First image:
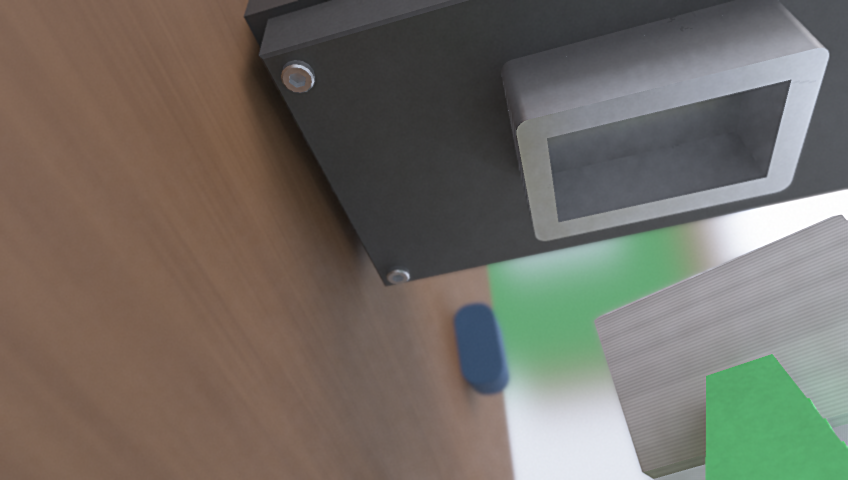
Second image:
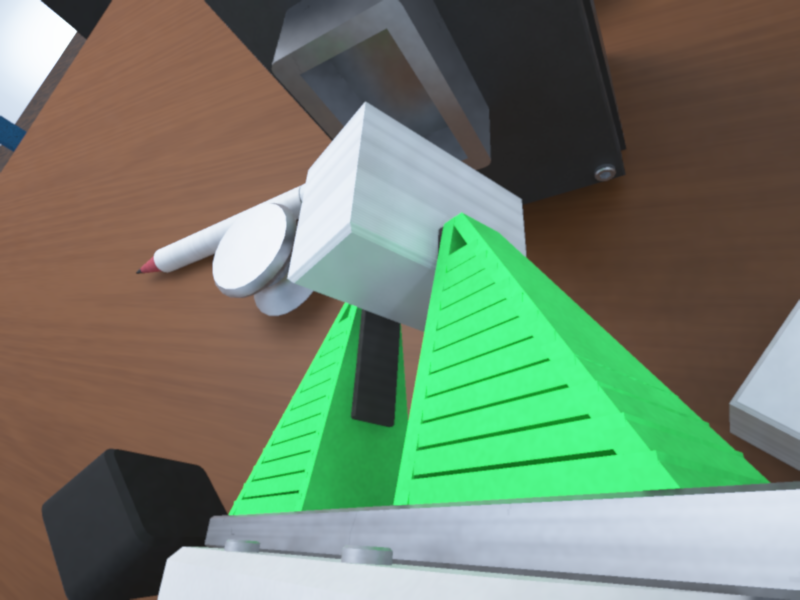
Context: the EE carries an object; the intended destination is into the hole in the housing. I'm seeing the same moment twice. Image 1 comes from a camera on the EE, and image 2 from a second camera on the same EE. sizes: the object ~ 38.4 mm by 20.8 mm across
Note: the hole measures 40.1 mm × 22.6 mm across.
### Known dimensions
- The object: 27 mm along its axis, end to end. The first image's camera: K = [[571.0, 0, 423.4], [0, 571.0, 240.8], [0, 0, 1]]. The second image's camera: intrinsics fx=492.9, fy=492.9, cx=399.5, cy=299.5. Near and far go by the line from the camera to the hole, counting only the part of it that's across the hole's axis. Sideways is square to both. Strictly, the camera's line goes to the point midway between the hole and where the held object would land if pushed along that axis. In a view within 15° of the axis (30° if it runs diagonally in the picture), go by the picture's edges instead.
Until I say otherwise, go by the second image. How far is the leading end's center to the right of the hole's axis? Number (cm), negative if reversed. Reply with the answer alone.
0.68
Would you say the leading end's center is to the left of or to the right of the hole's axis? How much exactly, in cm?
right, 0.68 cm
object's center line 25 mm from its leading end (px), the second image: (412, 287)
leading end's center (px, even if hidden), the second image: (417, 181)
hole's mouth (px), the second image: (390, 119)
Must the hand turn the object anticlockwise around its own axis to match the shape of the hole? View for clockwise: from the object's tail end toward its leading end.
no
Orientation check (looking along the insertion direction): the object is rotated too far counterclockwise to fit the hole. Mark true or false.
True
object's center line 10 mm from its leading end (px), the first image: (750, 347)
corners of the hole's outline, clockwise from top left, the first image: (546, 138), (791, 79), (766, 177), (558, 222)
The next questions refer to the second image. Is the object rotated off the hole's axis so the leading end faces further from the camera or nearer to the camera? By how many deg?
further, 1 degree
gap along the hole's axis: 2.49 cm
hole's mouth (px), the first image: (662, 158)
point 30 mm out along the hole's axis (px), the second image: (381, 221)
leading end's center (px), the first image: (723, 295)
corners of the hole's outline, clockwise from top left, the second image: (299, 74), (386, 28), (468, 158), (393, 184)
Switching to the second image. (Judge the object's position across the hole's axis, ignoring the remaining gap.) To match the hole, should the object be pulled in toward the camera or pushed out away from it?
Pushed out
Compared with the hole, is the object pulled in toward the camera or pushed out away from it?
Pulled in
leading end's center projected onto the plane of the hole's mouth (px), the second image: (421, 96)
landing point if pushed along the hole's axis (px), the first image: (672, 192)
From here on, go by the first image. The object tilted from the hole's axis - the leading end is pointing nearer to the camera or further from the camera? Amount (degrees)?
nearer, 1 degree
